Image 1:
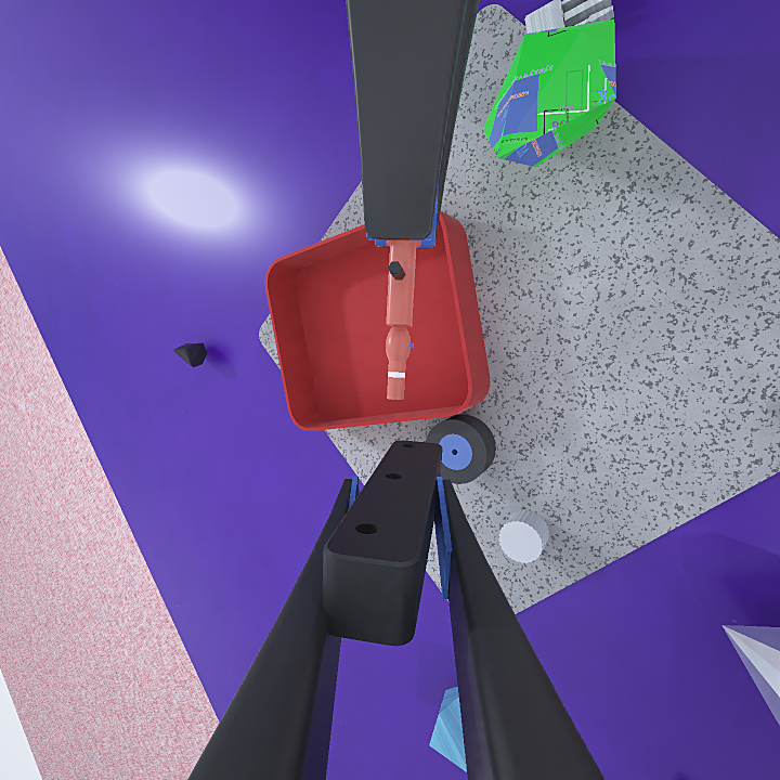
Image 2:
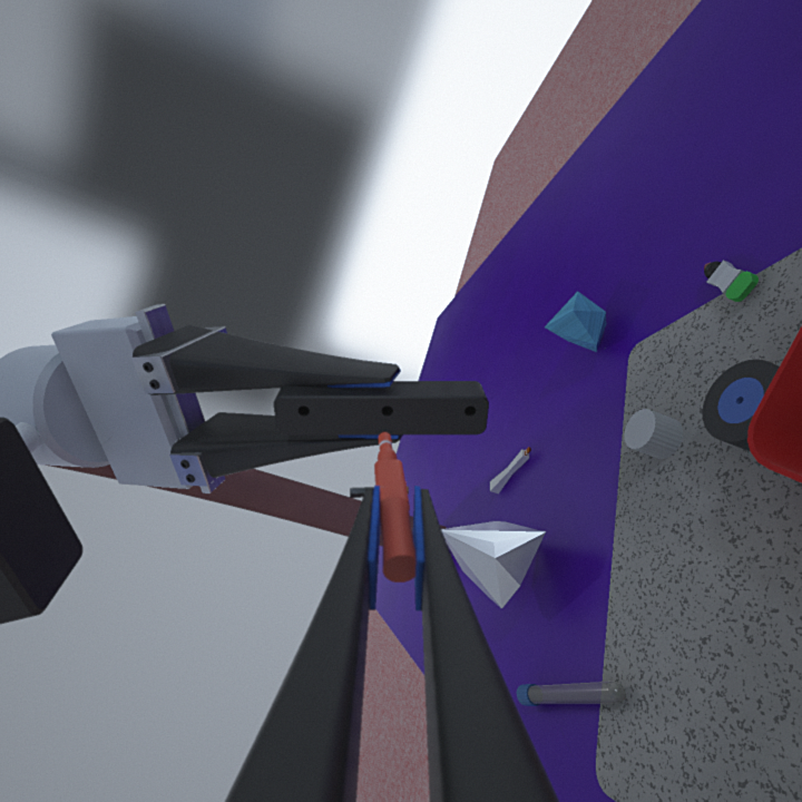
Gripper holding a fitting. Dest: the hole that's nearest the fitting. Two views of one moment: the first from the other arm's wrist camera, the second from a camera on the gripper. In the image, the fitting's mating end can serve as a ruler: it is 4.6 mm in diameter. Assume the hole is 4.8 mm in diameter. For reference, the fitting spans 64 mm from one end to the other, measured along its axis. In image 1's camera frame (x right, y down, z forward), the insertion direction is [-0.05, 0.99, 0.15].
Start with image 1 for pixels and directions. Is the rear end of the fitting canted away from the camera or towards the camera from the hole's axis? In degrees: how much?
4 degrees away
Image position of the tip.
(395, 399)
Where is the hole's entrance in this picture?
(393, 476)
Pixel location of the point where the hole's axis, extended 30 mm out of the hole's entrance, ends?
(399, 369)
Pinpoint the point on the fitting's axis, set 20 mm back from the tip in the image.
(399, 324)
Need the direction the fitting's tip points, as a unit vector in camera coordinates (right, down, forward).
[-0.05, 1.00, 0.08]
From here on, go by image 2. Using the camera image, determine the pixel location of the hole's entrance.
(387, 411)
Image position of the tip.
(384, 437)
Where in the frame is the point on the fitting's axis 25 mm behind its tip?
(389, 477)
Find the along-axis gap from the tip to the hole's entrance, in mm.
22.0
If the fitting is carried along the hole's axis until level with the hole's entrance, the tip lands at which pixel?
(384, 409)
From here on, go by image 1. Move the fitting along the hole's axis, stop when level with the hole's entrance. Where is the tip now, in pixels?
(391, 477)
